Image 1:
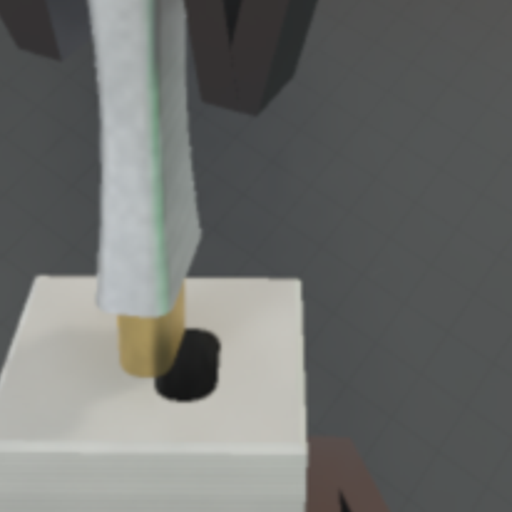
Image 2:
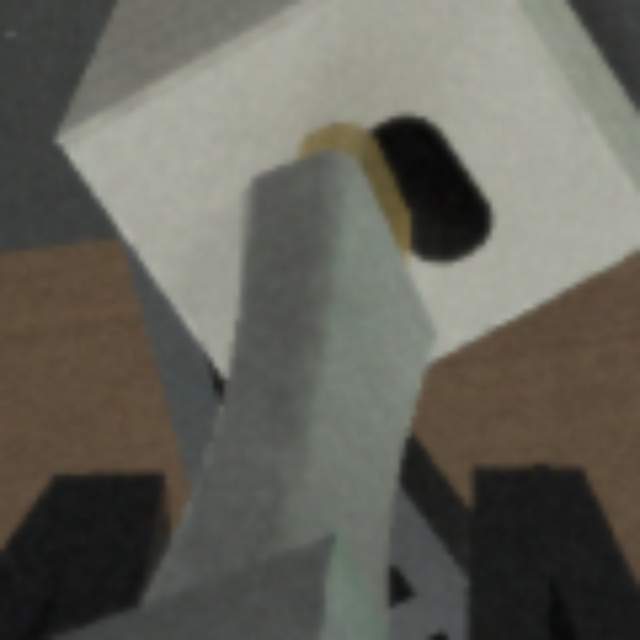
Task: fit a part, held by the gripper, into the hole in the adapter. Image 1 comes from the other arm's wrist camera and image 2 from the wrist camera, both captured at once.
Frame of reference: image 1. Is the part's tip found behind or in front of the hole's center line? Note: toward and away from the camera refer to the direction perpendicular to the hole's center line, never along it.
behind

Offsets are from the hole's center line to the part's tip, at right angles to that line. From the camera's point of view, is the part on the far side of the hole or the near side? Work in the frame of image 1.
The far side

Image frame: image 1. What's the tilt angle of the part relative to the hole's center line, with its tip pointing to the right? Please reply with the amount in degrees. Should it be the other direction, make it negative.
0

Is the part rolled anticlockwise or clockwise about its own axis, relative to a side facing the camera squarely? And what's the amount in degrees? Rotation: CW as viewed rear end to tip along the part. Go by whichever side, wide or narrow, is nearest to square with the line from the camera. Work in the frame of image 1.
clockwise, 16°

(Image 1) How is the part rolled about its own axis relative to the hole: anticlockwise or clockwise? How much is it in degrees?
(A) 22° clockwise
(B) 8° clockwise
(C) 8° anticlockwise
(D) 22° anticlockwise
B

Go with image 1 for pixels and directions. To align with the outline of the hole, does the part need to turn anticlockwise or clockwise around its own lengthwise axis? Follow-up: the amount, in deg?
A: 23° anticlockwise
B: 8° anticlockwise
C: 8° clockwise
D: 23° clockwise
B

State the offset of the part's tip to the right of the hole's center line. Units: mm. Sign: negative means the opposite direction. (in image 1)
-2.9
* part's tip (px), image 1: (153, 345)
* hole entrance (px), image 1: (188, 363)
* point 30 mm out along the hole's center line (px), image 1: (181, 32)
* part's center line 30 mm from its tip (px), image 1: (141, 19)
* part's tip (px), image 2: (354, 189)
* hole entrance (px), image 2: (424, 190)
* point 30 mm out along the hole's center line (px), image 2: (383, 555)
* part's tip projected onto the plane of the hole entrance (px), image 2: (354, 188)
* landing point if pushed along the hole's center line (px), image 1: (153, 347)
